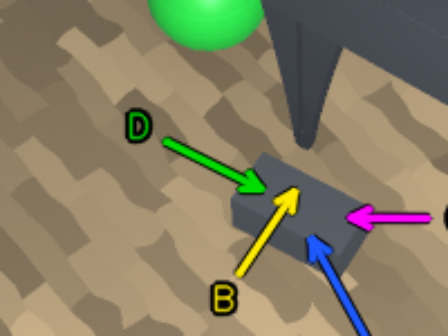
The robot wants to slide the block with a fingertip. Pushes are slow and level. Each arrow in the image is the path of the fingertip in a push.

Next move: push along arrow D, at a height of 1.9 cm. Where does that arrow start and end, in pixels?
From (166, 141) to (261, 188)

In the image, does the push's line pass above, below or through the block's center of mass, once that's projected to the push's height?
Through it

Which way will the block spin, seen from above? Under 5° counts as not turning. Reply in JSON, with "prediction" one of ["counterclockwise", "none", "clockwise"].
{"prediction": "none"}
